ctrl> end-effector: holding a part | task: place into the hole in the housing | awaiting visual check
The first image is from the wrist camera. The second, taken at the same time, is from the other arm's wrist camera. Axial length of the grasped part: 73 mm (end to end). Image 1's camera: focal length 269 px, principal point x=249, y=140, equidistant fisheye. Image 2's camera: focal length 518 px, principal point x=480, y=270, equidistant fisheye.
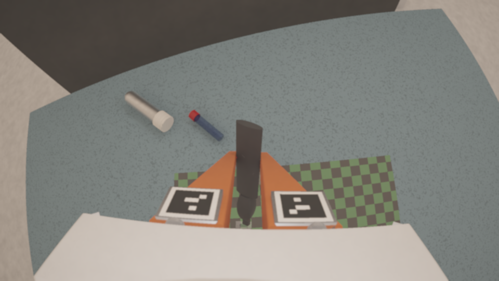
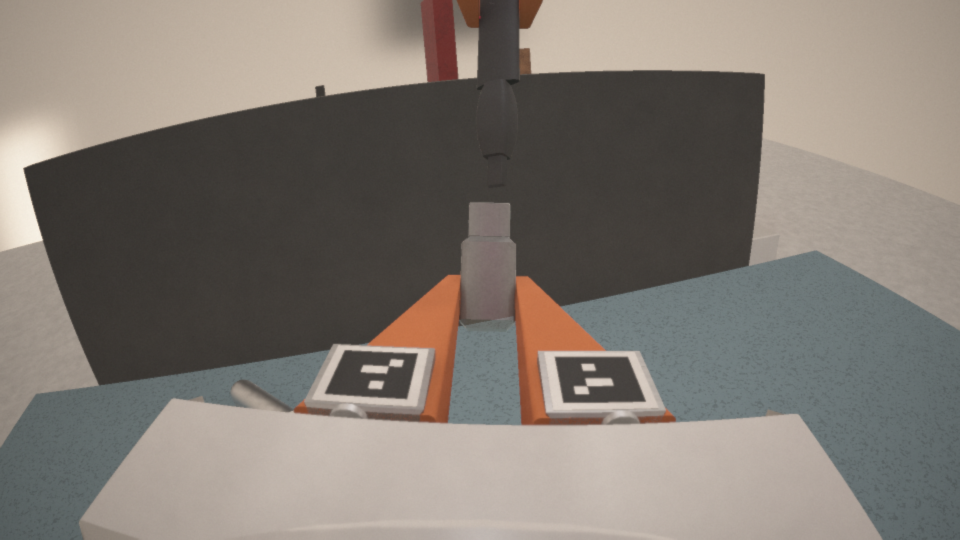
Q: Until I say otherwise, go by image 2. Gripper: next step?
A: Tilt the part's rear end 4° away from the camera, pivoting on its tip. Roll it 27° counterclockwise, as seen from its rear end. Shift the part 1 mm left and 2 mm away from the camera. Then guide it straight in.
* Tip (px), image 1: x=245, y=223
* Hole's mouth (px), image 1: x=243, y=225
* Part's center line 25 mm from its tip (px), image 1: x=246, y=198
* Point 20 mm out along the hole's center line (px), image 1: x=243, y=204
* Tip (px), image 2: x=496, y=185
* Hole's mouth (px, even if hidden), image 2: x=489, y=207
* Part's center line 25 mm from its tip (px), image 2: x=497, y=97
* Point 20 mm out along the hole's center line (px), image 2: x=491, y=136
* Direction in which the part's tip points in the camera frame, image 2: [-0.03, 0.99, -0.14]
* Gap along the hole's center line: 5 mm
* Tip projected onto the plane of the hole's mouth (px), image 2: x=495, y=204
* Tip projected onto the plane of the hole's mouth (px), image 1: x=245, y=228
